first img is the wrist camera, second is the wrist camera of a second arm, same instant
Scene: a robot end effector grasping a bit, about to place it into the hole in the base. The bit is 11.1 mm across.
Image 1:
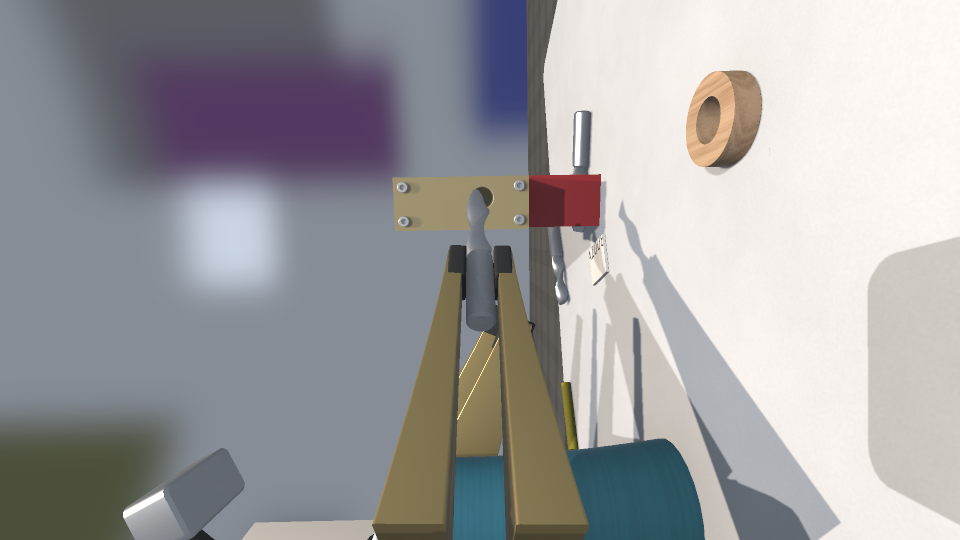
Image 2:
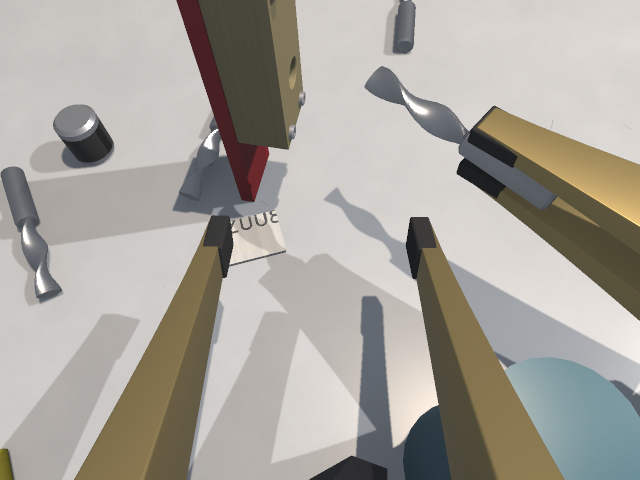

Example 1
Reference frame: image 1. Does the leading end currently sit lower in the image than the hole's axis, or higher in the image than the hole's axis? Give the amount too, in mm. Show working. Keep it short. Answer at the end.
Leading end at (477,198), hole at (482,197)
Gap along the axis ≈ 32.5 mm
Pushed straight in, it lands at (477,197)
Its miss has a component of 0.1 px toward the top of the picture
Scale that way ≈ 1.78 px/mm
Offset = 0.1 / 1.78 = 0.1 mm
So: 0.1 mm higher
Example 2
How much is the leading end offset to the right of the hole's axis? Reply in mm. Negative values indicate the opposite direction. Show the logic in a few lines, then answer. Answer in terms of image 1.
Leading end at (477,198), hole at (482,197)
Gap along the axis ≈ 32.5 mm
Pushed straight in, it lands at (477,197)
Its miss has a component of 5.2 px to the left
Scale that way ≈ 1.75 px/mm
Offset = 5.2 / 1.75 = 3.0 mm
So: -3.0
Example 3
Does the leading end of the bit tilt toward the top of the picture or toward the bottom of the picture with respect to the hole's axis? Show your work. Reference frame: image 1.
Leading end at (477,198)
50 mm back along its center line: (479,266)
If it were straight, that would be at (478,199)
The difference has a component of 69.1 px toward the bottom of the picture
At about 2.52 px/mm, that's 69.1 / 2.52 = 27.4 mm
Its rear end leans asin(27.4 / 50) = 33° that way, so its leading end points toward the top of the picture
So: up
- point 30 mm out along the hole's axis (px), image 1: (483,198)
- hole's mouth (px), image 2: (293,73)
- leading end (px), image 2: (373,77)
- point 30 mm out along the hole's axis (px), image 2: (367,82)
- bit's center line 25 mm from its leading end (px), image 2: (424,110)
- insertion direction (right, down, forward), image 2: [-0.98, -0.16, 0.12]
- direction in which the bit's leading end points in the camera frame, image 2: [-0.71, -0.62, 0.34]
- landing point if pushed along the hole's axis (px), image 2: (292,67)
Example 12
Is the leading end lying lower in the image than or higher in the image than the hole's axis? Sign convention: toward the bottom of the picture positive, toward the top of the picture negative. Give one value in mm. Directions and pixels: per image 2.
-2.2
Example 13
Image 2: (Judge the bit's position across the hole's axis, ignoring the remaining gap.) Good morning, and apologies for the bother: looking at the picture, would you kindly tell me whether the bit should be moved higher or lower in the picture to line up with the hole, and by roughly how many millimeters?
Lower, by 2.2 mm
